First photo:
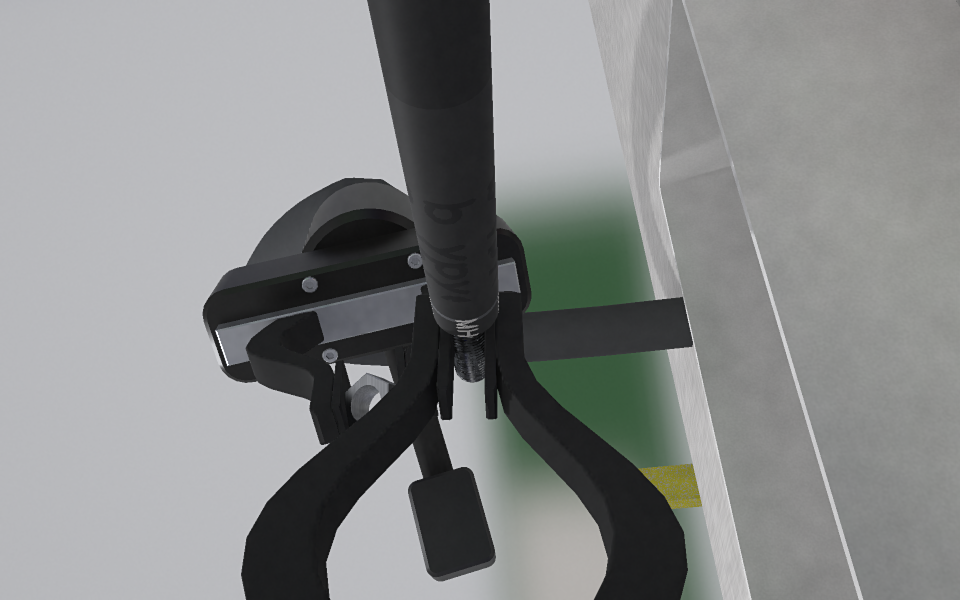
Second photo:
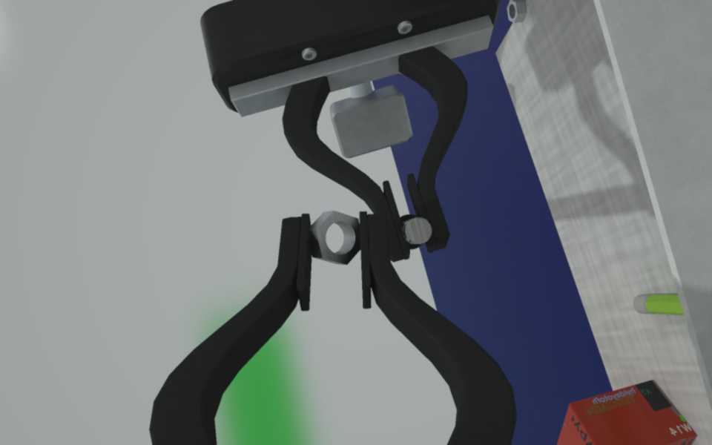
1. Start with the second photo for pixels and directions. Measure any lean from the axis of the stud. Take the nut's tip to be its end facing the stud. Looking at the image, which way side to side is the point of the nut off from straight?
Left
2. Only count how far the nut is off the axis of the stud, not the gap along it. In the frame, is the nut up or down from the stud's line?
It's down from the line in the frame.
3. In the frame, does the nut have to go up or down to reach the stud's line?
It has to go up in the frame.
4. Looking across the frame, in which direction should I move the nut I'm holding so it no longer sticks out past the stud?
To the right.
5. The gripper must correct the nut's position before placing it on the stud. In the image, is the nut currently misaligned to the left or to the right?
To the left
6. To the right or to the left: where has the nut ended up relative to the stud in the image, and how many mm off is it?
To the left, 25.4 mm
